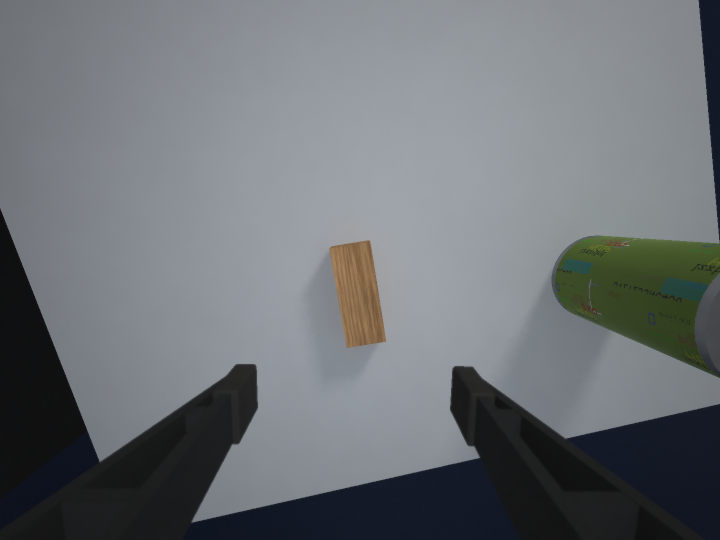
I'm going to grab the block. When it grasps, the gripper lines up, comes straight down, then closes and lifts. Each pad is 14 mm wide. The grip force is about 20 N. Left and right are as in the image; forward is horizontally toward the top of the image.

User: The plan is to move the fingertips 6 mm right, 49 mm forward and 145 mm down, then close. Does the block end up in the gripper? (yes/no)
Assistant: no

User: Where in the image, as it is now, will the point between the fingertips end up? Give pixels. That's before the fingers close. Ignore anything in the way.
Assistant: (363, 232)

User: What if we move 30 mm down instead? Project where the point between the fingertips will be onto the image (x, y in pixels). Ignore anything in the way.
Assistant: (355, 354)

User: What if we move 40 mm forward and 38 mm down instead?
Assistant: (354, 261)
